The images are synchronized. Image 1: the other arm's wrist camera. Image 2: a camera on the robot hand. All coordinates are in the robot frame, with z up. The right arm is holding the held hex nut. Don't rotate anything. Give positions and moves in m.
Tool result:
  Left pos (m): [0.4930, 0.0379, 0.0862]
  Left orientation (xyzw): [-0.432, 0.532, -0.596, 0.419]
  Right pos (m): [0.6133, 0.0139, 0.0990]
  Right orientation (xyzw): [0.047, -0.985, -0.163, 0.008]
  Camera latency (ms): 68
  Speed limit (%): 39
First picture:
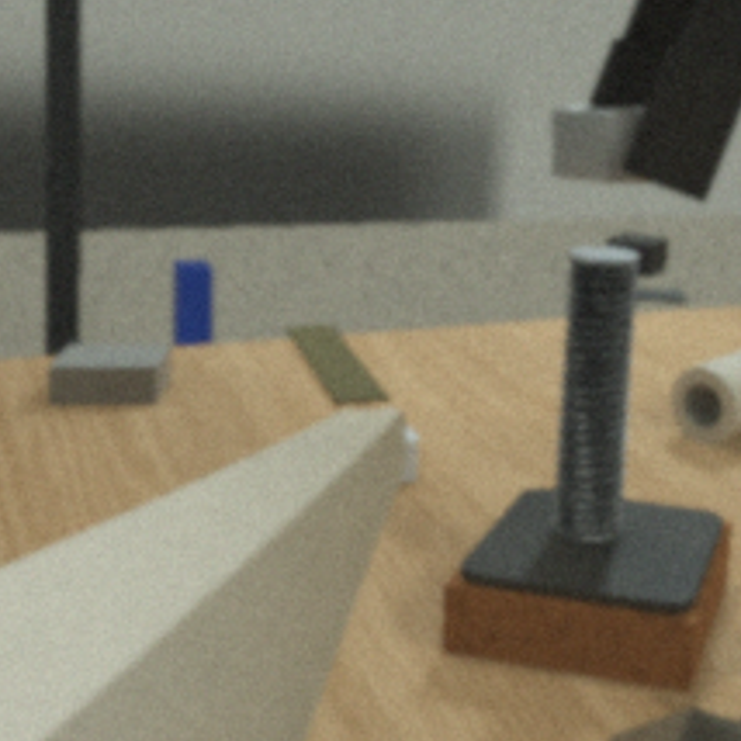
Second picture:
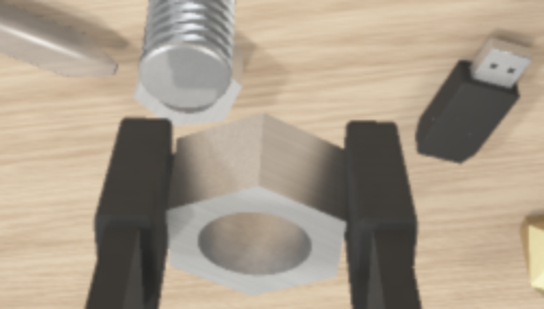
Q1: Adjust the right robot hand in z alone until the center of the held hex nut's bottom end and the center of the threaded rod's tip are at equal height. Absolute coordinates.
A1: [0.6133, 0.0139, 0.0804]
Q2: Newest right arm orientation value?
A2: [0.047, -0.985, -0.163, 0.008]
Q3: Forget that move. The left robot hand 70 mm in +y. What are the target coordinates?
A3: [0.4930, 0.1079, 0.0862]
